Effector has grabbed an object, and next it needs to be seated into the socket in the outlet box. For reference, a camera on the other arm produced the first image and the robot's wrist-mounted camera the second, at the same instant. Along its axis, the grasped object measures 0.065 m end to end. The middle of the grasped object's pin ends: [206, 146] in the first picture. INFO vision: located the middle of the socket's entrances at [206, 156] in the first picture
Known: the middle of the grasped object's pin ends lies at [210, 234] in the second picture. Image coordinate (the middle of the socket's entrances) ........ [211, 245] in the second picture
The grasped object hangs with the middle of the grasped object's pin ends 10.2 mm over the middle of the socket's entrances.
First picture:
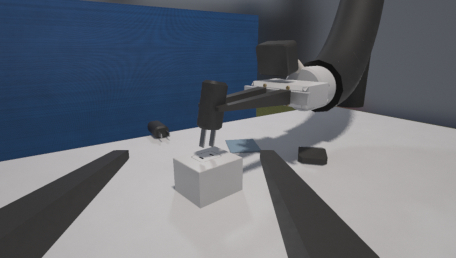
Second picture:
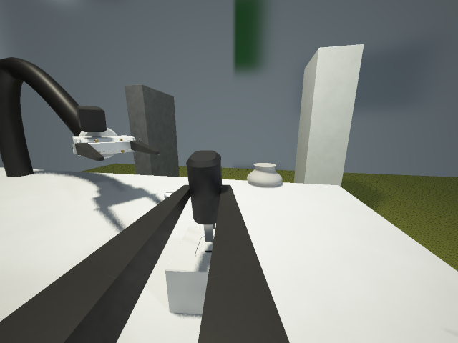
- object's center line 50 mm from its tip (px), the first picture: [213, 96]
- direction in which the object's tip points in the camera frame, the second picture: [0.02, 0.91, 0.42]

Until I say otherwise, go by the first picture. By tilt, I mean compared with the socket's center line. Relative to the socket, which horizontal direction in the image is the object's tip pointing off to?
Left
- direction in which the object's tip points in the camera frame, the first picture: [-0.15, 0.98, 0.15]

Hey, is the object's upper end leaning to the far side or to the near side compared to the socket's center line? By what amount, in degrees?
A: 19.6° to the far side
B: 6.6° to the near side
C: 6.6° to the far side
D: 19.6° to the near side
C
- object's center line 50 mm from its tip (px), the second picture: [205, 176]
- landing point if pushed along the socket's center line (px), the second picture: [210, 246]
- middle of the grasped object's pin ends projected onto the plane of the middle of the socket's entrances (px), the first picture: [206, 156]
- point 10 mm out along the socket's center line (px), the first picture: [206, 146]
